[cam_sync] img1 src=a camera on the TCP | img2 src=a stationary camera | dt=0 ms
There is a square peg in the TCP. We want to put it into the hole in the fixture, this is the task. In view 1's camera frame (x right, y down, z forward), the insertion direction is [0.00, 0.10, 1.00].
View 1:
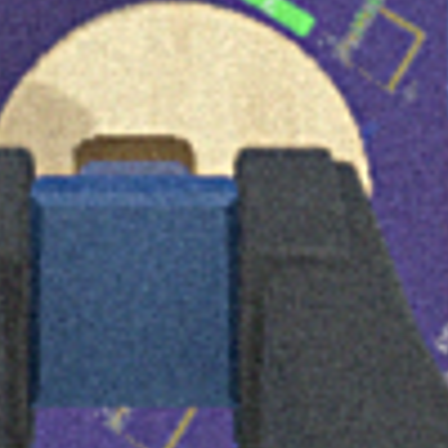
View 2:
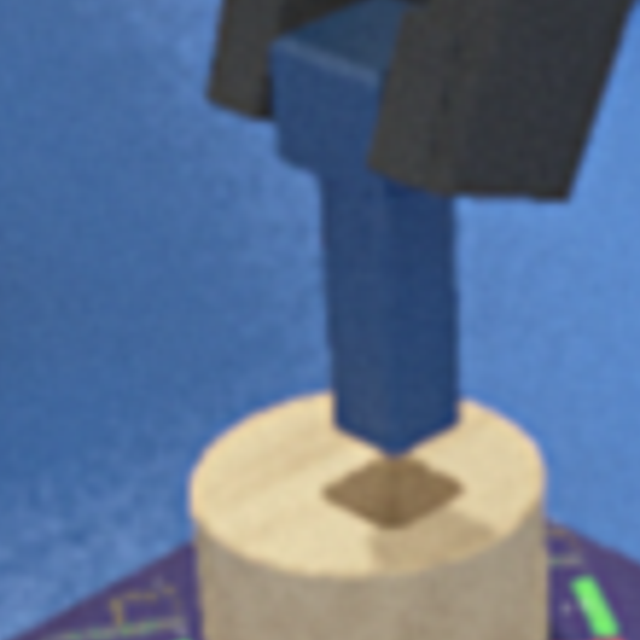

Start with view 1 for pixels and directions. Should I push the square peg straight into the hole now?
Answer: No. Move the square peg 1.1 mm toward the top of the picture. Then guide it straight in.
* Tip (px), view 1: [134, 219]
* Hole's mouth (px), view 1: [134, 199]
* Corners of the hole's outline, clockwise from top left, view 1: [71, 135], [197, 135], [197, 263], [70, 263]
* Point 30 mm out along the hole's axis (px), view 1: [133, 236]
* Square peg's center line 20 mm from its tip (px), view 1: [134, 248]
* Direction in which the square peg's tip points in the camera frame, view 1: [0.00, 0.09, 1.00]
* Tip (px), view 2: [396, 423]
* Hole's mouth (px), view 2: [393, 490]
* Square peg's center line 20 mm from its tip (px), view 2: [390, 268]
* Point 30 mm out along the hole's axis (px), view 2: [381, 262]
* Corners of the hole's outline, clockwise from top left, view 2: [311, 493], [394, 447], [475, 487], [392, 534]
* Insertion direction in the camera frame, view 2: [0.06, 0.79, 0.61]
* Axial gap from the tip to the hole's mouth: 8.6 mm
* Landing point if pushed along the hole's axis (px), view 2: [400, 486]
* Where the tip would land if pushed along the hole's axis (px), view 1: [134, 209]
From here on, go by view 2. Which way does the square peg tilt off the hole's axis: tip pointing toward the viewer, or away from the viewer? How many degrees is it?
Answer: 0°
